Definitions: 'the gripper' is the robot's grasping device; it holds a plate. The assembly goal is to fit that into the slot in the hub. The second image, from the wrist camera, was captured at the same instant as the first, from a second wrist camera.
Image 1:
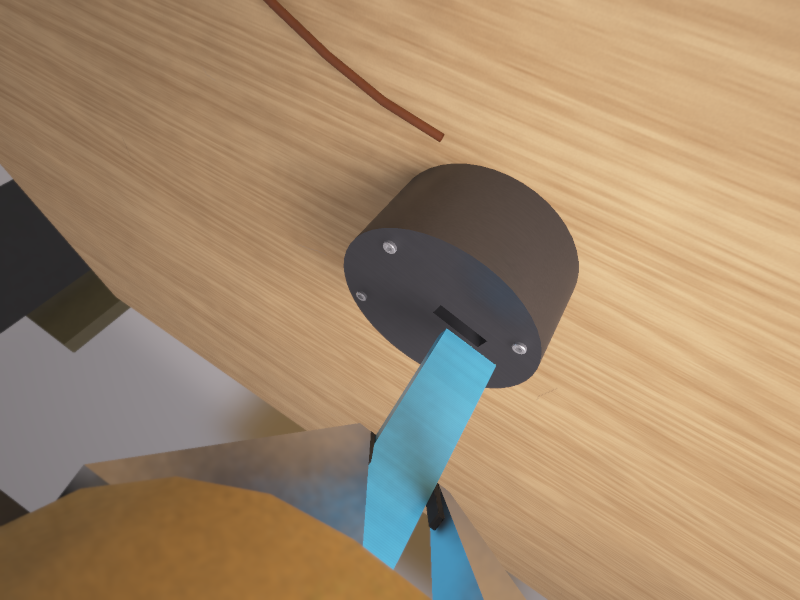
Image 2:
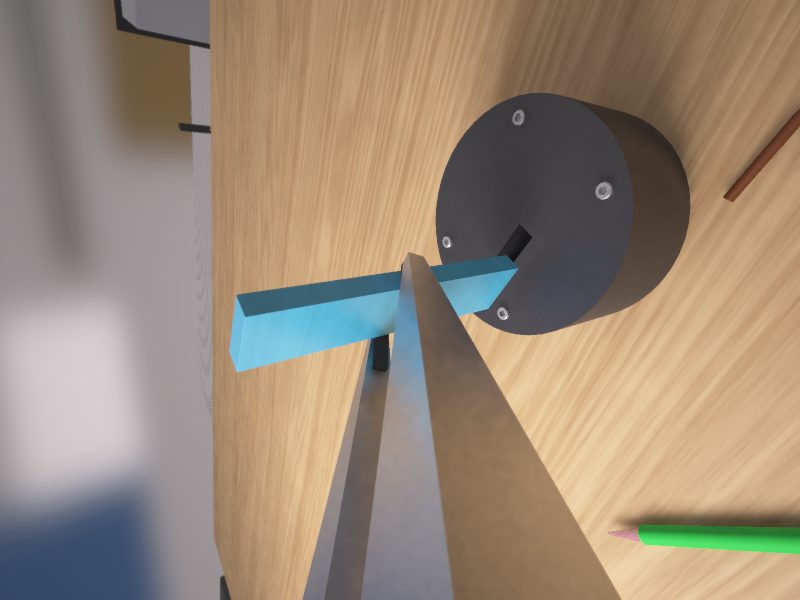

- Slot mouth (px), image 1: [459, 326]
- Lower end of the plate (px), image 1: [467, 349]
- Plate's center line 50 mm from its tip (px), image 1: [393, 479]
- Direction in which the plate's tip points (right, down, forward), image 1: [0.51, -0.68, 0.53]
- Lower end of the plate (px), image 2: [497, 282]
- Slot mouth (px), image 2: [509, 252]
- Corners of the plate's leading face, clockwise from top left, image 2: [507, 255], [518, 268], [488, 308], [478, 296]
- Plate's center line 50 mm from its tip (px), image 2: [384, 305]
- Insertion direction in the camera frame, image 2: [0.80, -0.13, 0.58]
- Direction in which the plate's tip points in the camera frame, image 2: [0.80, -0.16, 0.58]
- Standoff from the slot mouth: 11.9 mm
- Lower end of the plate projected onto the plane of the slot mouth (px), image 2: [518, 279]
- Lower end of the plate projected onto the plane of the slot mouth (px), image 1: [481, 325]

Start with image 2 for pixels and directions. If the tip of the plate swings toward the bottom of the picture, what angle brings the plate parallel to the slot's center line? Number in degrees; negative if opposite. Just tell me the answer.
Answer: +1

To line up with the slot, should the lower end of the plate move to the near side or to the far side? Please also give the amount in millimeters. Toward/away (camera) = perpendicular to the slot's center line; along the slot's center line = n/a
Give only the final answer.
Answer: Far side, 2.6 mm

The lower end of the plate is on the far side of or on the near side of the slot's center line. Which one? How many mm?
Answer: Near side, 2.6 mm

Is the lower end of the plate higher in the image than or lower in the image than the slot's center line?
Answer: Lower

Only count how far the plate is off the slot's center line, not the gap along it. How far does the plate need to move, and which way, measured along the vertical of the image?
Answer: 10.6 mm toward the top

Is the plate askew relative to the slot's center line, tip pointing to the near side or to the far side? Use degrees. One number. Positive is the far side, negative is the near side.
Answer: 0

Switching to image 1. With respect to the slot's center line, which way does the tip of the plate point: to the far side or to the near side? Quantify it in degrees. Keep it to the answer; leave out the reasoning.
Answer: Far side, 1 degree
